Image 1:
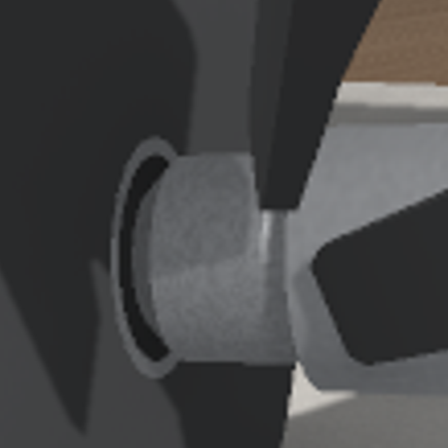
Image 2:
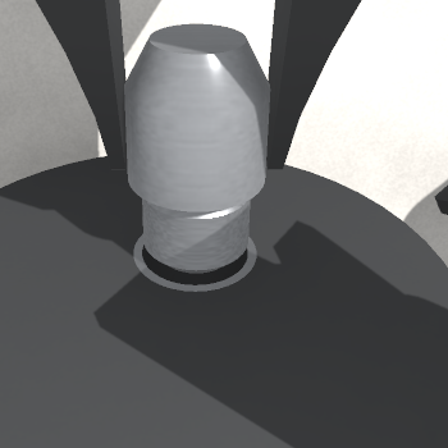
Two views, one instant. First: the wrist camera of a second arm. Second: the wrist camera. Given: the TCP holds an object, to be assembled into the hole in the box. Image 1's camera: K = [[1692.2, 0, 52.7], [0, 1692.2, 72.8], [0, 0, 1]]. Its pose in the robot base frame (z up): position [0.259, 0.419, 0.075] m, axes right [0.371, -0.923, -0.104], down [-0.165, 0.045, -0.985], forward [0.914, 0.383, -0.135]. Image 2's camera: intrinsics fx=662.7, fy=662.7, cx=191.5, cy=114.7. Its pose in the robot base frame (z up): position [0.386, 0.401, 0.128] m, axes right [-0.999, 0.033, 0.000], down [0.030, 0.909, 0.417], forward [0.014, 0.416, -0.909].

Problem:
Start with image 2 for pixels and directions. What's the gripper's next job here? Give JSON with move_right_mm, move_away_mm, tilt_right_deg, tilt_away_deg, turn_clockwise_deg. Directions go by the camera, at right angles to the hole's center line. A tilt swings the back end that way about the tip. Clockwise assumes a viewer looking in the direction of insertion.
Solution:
{"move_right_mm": -0.1, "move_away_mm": 0.0, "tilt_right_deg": 0, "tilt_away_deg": 0, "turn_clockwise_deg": 0}
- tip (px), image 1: (158, 257)
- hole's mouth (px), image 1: (157, 257)
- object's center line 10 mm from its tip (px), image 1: (275, 258)
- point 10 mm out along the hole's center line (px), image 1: (273, 257)
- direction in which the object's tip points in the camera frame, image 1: [-0.91, 0.04, 0.42]
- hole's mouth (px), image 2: (195, 251)
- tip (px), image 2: (195, 250)
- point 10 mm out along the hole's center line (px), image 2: (195, 197)
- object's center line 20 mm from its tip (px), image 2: (196, 139)
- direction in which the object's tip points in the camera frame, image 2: [-0.01, 0.91, 0.42]
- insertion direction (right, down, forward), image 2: [0.00, 0.91, 0.42]
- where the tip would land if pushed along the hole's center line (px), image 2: (195, 251)
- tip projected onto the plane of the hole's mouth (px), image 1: (156, 257)
